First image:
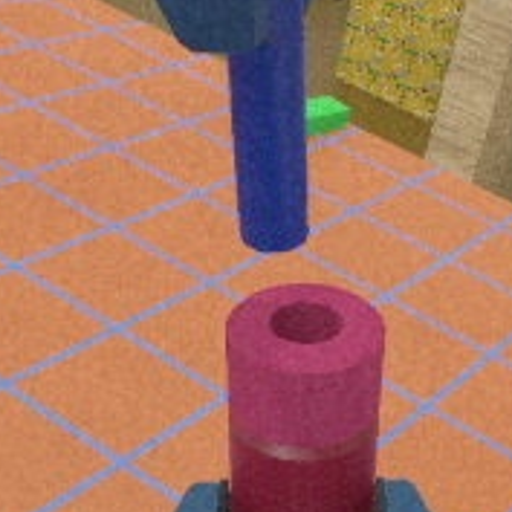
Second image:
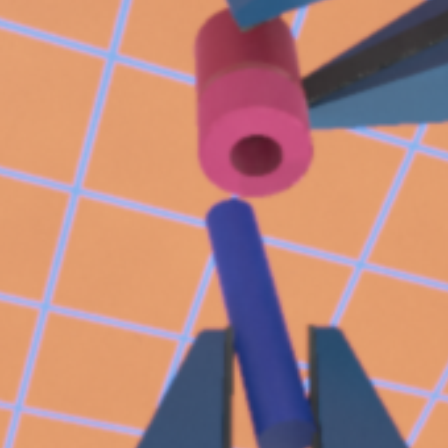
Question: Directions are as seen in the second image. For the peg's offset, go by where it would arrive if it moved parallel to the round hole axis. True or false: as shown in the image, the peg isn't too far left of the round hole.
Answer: False
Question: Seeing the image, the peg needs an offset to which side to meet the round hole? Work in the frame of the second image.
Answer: The right
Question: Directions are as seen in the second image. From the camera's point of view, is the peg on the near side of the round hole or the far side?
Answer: The far side.
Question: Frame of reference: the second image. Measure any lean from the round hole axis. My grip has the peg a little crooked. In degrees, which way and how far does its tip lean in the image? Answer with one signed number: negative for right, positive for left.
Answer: 7°
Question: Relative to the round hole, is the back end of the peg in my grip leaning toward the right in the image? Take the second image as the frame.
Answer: Yes
